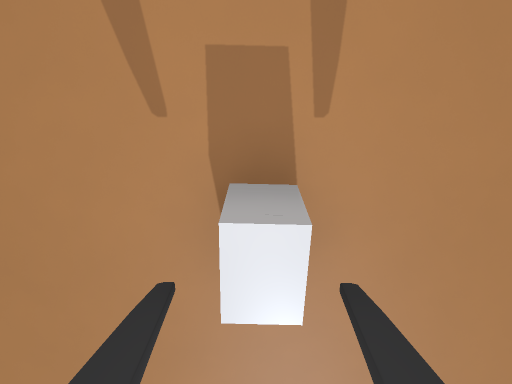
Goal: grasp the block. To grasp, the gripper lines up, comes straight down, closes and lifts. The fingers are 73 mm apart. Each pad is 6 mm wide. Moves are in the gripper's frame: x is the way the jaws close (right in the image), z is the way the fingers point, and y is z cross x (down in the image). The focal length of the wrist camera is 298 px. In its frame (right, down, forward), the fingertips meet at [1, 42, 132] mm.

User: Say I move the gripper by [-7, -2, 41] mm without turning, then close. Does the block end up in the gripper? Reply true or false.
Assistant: true

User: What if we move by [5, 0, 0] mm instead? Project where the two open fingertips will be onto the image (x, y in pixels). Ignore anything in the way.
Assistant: [185, 286] and [350, 287]

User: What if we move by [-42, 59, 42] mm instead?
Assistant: [135, 318] and [248, 319]

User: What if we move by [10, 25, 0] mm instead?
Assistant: [200, 330] and [354, 331]

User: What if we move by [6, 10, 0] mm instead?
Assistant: [189, 303] and [350, 304]

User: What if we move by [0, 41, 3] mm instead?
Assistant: [184, 349] and [330, 350]
